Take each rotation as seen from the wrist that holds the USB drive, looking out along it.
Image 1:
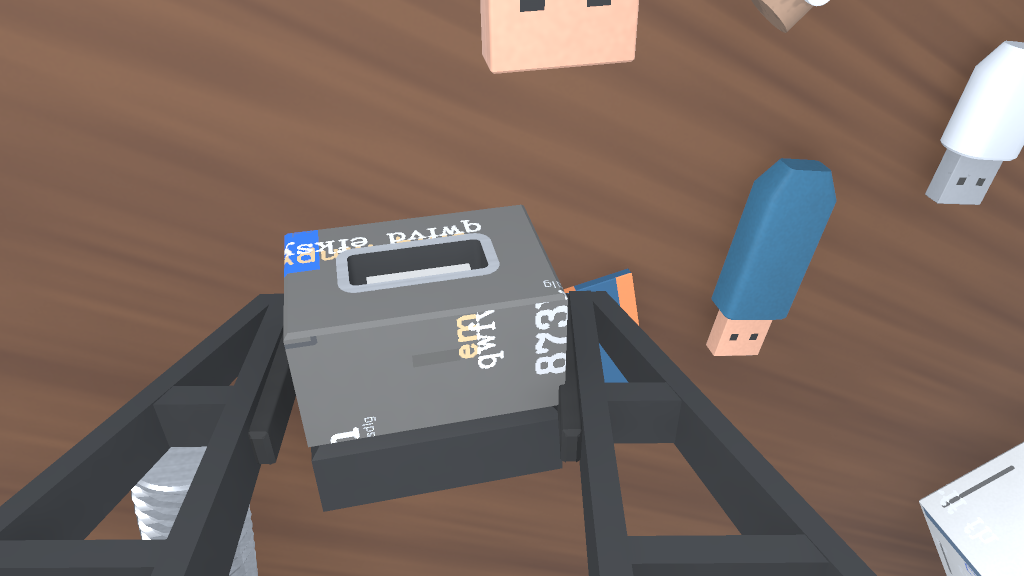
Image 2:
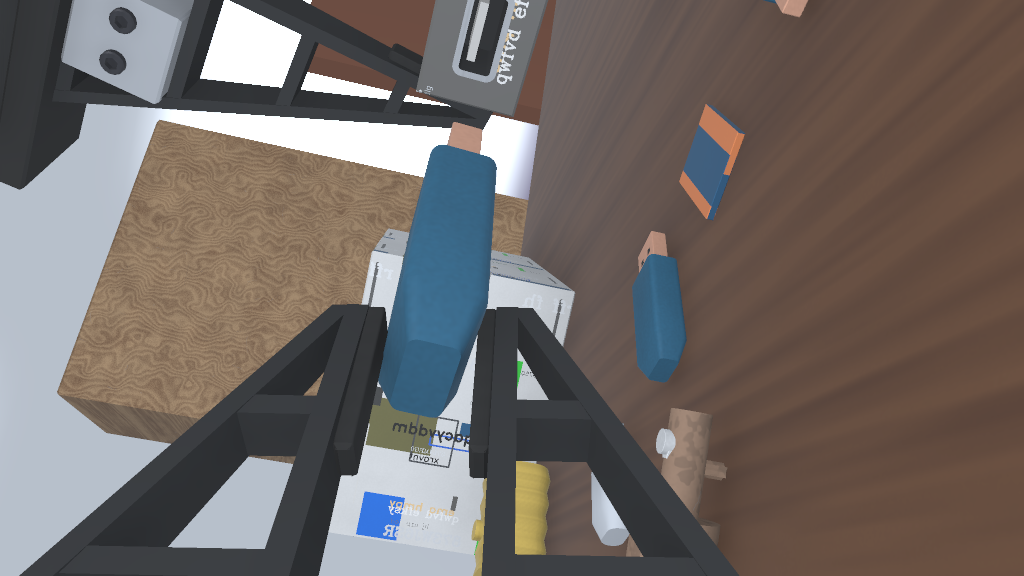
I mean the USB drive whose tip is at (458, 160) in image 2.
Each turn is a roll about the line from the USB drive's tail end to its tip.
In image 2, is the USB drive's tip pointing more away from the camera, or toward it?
away
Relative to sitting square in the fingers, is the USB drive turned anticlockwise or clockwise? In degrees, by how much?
16° clockwise
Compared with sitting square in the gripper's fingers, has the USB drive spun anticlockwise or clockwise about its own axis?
clockwise
